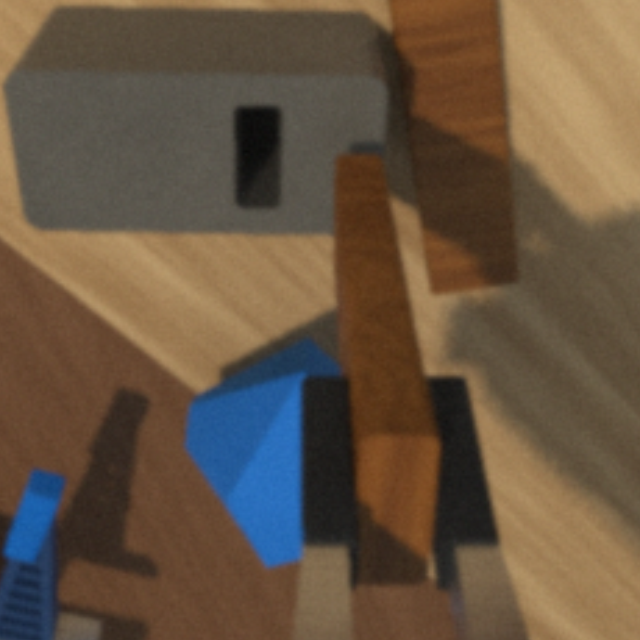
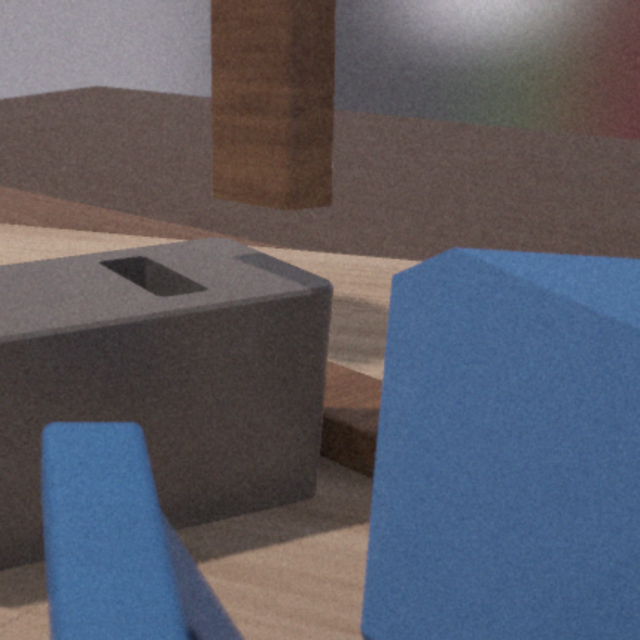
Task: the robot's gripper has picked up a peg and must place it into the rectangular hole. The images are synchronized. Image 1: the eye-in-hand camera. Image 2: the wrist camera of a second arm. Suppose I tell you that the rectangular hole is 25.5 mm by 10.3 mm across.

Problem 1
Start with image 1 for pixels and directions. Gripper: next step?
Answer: Tilt the peg's back end 5 deg further from the camera, pivoting on its tip. Move the peg 21 mm to the left and 6 mm nearer to the camera. Then push it straight in.
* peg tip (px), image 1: (357, 209)
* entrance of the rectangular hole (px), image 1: (258, 158)
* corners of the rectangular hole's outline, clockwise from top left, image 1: (233, 105), (282, 105), (281, 208), (235, 208)
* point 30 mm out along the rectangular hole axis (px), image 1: (252, 231)
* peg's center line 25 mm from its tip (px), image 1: (364, 266)
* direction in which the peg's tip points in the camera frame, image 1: [0.00, -0.46, 0.89]
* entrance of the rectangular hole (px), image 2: (151, 275)
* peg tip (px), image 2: (269, 200)
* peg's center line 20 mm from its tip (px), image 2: (270, 88)
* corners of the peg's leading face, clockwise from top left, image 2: (209, 197), (252, 191), (336, 204), (289, 211)
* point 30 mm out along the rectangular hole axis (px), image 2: (155, 110)
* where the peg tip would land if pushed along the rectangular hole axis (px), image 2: (265, 267)
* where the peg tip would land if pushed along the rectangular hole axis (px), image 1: (354, 180)
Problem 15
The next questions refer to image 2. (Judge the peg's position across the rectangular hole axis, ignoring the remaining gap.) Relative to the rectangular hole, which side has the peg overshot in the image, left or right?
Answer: Right
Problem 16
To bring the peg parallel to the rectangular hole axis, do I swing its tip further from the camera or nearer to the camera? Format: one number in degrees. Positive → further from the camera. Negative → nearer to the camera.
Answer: 4
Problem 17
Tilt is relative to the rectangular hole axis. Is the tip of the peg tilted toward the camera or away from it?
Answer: toward
